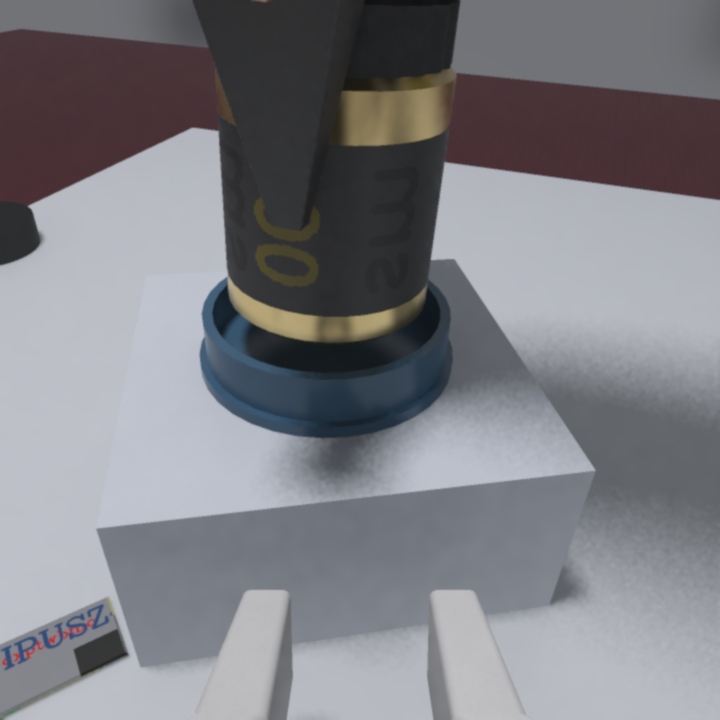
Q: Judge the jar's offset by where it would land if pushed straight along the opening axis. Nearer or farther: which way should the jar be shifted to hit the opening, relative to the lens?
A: Nearer
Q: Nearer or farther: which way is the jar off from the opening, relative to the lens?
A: Farther
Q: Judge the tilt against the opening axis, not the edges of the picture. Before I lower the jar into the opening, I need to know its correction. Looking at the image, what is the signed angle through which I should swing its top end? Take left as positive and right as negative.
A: 2.0°
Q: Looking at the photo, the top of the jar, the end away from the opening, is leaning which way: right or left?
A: right
